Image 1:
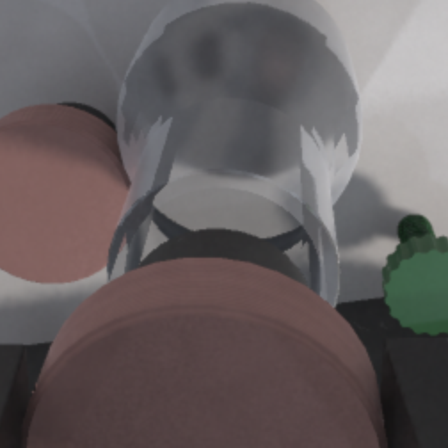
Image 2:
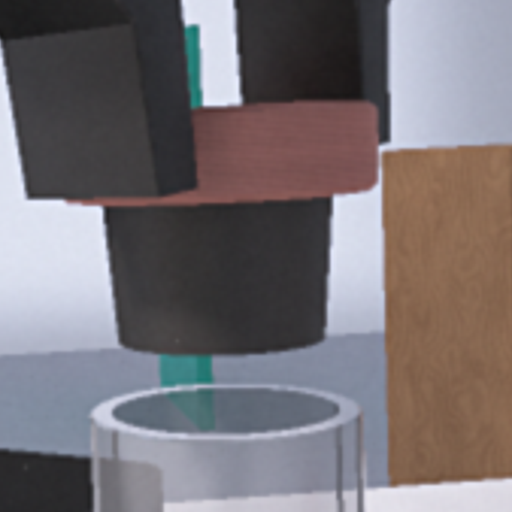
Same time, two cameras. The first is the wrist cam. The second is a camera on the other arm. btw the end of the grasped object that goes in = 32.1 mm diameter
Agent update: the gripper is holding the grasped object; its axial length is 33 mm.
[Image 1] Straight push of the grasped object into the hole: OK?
Yes. It's lined up and straight, so slide it straight in.
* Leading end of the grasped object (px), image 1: (218, 314)
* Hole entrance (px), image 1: (222, 277)
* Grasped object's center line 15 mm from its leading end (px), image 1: (212, 376)
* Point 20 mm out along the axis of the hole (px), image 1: (214, 352)
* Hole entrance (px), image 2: (224, 408)
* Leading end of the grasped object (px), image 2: (220, 338)
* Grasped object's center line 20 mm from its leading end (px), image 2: (215, 200)
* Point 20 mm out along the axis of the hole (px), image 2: (219, 272)
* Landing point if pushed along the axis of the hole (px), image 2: (223, 408)
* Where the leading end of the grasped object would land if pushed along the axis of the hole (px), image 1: (222, 278)

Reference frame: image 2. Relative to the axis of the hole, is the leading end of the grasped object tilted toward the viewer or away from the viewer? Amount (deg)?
0°
